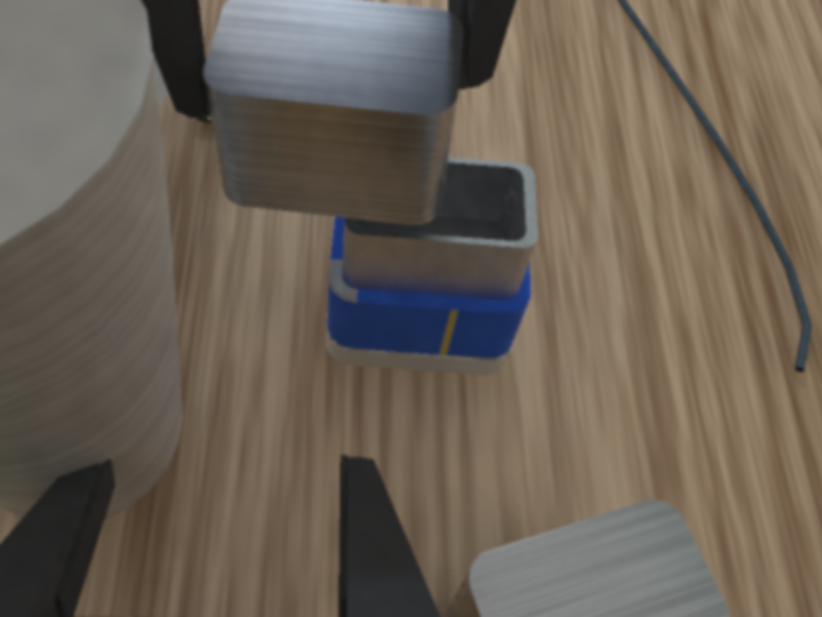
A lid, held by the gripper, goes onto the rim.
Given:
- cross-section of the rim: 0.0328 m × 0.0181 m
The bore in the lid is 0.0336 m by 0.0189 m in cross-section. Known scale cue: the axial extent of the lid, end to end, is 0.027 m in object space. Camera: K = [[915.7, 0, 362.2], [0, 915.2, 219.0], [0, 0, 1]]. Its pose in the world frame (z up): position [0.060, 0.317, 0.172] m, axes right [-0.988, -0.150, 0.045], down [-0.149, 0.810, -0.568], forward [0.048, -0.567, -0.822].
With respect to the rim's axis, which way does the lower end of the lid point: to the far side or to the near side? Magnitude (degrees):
near side, 0.7°
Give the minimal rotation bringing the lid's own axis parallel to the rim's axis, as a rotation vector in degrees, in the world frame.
[-1, -2, 0]
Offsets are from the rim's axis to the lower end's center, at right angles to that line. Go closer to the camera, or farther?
Closer.
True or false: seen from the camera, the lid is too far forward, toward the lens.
False
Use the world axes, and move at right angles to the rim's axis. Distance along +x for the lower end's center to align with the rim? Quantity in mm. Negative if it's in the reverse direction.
-18.6
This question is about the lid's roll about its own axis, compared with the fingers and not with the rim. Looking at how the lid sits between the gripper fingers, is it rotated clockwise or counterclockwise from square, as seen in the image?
Clockwise
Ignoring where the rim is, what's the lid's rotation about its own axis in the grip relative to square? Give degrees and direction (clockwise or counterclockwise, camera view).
19.0° clockwise
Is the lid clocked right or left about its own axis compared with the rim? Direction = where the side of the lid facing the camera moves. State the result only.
left
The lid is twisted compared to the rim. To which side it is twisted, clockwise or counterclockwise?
Clockwise
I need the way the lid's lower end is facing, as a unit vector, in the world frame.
[-0.03, 0.01, -1.00]
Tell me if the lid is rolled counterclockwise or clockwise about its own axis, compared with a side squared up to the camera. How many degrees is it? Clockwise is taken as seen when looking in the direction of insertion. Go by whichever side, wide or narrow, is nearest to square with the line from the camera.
clockwise, 7.8°
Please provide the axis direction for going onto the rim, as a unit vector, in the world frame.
[0.00, 0.00, -1.00]
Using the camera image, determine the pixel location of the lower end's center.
x=336, y=165
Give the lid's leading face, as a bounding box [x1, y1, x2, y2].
[217, 107, 447, 228]
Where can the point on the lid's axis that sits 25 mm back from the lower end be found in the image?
x=336, y=59
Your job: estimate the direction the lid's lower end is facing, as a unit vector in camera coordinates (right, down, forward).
[-0.02, 0.58, 0.81]
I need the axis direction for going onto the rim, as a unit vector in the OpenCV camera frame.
[-0.05, 0.57, 0.82]
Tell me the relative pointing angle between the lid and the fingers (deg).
28.2°
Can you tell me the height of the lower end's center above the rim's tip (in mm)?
3.9 mm
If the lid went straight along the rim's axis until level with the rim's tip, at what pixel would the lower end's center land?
x=336, y=178
